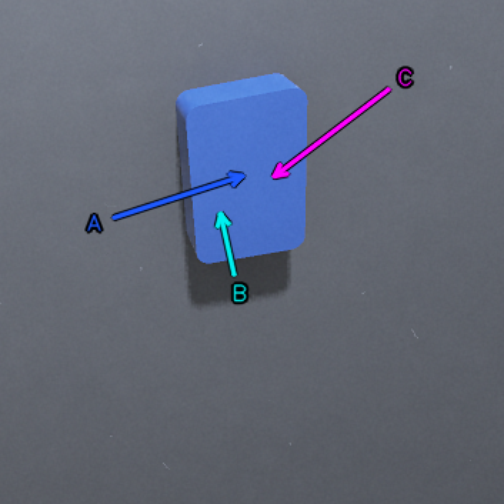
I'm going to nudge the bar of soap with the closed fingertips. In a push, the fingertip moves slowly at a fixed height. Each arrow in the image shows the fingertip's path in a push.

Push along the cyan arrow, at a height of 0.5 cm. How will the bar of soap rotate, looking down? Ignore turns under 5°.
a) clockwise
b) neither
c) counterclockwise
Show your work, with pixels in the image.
The push goes from [234, 274] to [220, 214].
In the image, it goes mostly up.
The center of mass is at [241, 171]. Projected to the push's height, it's at [237, 166].
The push's line passes left of the center of mass.
Pushing up, left of the center of mass, turns it clockwise.
Answer: a
